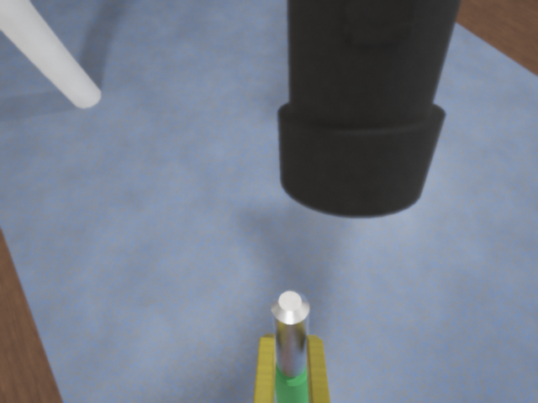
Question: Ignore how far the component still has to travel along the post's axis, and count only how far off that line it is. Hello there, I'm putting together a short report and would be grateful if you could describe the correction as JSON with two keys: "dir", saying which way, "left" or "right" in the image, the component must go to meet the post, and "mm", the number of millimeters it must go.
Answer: {"dir": "left", "mm": 8.4}
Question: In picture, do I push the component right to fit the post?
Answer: No
